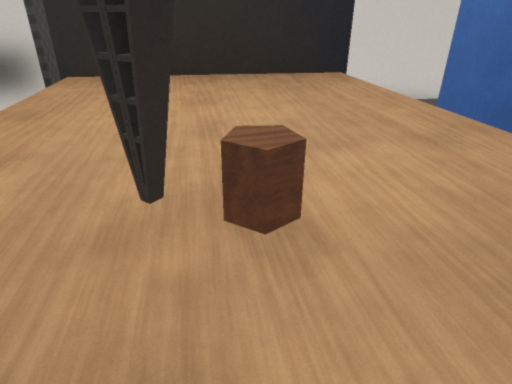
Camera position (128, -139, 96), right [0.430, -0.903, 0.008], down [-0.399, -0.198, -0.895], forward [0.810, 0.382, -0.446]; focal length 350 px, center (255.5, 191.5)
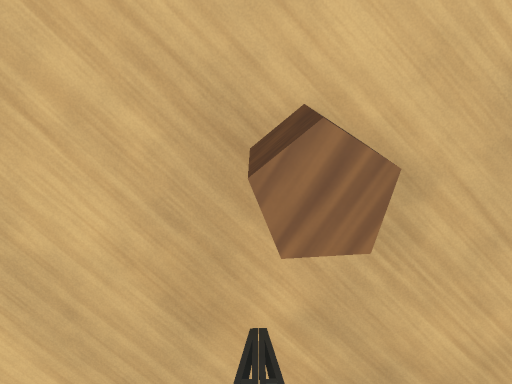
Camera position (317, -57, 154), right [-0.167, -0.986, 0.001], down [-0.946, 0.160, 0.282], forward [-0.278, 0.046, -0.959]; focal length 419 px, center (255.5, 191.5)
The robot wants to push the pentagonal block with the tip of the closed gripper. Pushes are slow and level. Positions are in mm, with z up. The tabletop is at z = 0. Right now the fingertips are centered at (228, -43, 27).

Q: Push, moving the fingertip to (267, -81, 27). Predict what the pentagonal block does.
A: It slides, and turns counterclockwise by about 20° (seen from above).

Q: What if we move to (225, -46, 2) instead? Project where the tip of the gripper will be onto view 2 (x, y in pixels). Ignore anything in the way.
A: (266, 303)

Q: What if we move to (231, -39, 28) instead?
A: (246, 332)

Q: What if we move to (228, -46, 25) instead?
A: (265, 332)
